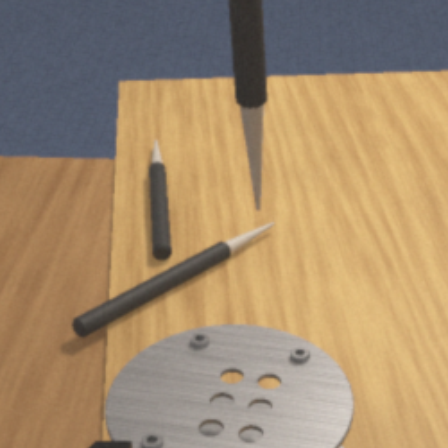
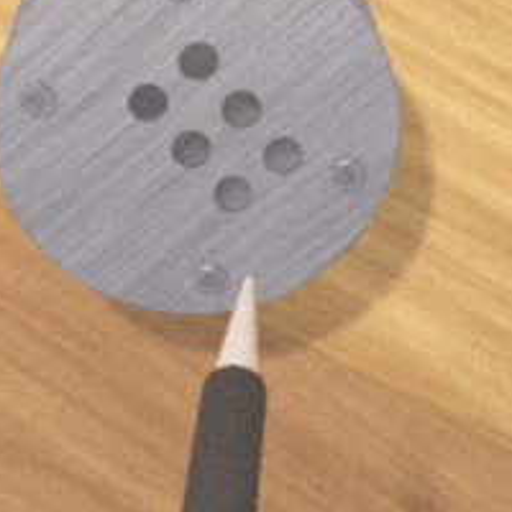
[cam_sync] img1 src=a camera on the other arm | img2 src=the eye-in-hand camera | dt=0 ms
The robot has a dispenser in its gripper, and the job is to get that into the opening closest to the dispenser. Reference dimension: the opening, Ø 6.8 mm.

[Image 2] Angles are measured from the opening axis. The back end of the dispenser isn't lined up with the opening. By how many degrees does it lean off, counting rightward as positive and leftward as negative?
-5.5°
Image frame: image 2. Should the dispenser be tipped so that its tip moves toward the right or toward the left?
Its tip should move toward the left.
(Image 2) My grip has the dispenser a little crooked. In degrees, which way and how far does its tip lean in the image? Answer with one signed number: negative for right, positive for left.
-5.5°
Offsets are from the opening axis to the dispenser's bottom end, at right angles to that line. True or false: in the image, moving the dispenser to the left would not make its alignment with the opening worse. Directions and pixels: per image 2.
False
